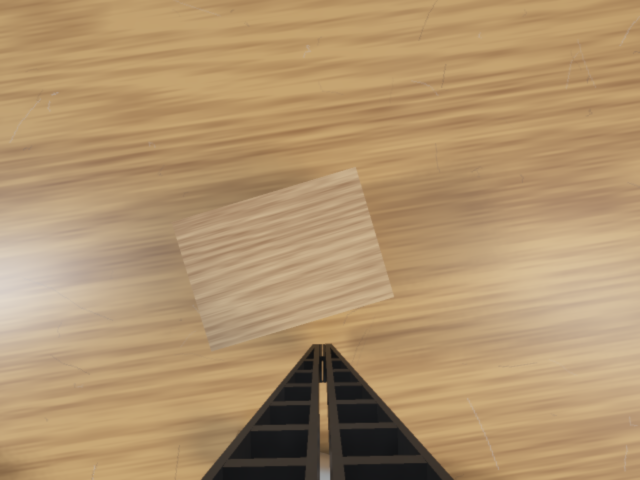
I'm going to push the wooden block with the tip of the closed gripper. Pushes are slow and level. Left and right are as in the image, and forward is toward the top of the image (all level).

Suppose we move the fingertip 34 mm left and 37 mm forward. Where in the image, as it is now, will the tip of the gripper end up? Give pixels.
(256, 285)

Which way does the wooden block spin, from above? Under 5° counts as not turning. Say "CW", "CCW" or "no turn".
CW

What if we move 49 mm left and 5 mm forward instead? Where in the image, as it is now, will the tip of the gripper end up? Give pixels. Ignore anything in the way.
(227, 346)
